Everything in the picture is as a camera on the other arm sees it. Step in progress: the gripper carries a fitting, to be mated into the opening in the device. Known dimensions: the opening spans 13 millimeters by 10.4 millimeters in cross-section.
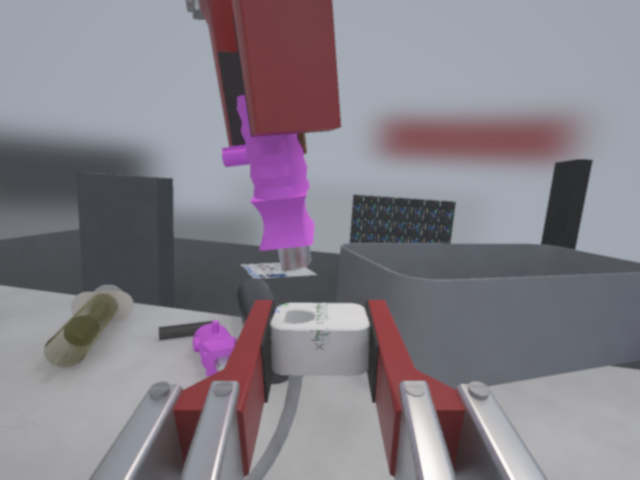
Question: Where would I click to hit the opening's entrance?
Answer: (296, 315)
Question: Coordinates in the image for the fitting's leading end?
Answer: (293, 263)
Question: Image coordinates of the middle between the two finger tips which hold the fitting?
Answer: (278, 139)
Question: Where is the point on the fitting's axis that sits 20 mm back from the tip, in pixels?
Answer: (284, 204)
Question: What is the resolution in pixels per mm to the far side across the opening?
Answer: 1.1
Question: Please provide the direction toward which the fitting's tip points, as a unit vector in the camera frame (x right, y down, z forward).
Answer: [0.11, 0.93, 0.36]
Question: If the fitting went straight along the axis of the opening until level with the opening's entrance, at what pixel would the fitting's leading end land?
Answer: (294, 318)
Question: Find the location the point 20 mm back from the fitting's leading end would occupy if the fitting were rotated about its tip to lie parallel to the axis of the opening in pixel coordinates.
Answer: (292, 202)
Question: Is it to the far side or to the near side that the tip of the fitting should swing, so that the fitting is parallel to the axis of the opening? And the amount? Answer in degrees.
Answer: 11° to the near side
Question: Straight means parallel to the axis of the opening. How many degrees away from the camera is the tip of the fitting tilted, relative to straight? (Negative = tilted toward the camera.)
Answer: 11°
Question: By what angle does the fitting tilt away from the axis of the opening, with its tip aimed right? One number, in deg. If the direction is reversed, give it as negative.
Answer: 7
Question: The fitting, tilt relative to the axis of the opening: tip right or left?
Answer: Right
